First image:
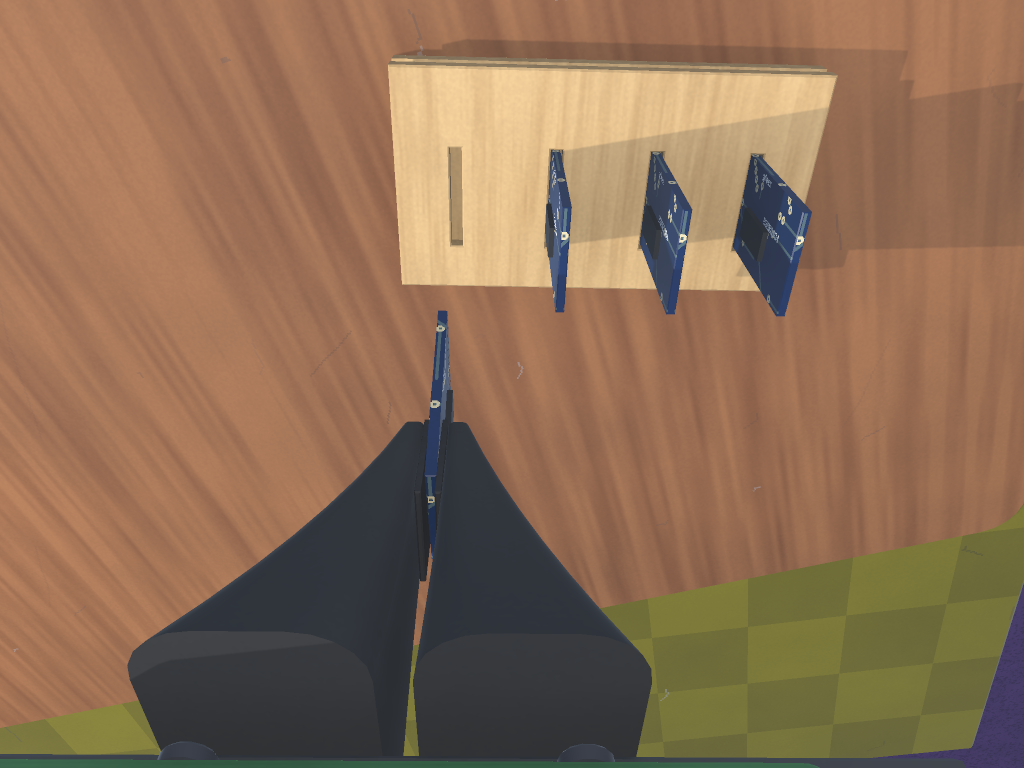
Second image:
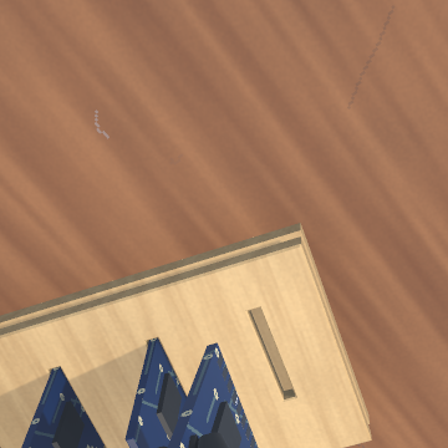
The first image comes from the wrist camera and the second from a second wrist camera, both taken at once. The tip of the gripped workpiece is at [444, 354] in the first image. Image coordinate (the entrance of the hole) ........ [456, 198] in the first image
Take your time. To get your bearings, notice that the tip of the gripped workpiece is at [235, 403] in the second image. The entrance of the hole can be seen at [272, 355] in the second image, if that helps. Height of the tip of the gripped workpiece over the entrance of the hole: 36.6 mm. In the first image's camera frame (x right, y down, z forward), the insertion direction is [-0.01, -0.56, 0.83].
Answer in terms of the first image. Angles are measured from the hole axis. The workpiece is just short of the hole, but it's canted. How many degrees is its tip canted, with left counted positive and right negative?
+2°
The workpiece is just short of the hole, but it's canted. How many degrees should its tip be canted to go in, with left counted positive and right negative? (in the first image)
-2°
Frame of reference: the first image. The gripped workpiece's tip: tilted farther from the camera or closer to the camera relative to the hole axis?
closer
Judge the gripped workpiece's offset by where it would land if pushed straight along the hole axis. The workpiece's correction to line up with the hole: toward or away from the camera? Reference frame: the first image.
Toward
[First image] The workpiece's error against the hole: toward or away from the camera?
Away
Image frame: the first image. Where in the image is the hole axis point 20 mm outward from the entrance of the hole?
[450, 237]
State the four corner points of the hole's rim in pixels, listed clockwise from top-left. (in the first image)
[449, 147], [461, 148], [462, 246], [451, 245]
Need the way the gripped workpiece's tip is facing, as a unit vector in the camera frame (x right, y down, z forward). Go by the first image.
[-0.02, -0.69, 0.72]
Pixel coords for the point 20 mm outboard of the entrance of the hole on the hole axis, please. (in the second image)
[270, 417]
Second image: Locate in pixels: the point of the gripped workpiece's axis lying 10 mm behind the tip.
[227, 435]
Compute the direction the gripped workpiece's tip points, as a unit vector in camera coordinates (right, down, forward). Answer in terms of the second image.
[0.06, -0.43, 0.90]
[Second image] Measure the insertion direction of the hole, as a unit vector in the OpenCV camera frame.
[-0.01, -0.56, 0.83]
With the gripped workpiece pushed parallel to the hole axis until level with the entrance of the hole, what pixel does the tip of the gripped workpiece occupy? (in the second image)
[246, 287]
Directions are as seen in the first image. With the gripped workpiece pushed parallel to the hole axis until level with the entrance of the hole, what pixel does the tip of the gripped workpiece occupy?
[456, 266]
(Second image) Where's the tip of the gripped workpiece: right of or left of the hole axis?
left
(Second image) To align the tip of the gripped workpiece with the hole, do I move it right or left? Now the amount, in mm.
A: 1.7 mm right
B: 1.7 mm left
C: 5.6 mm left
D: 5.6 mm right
D
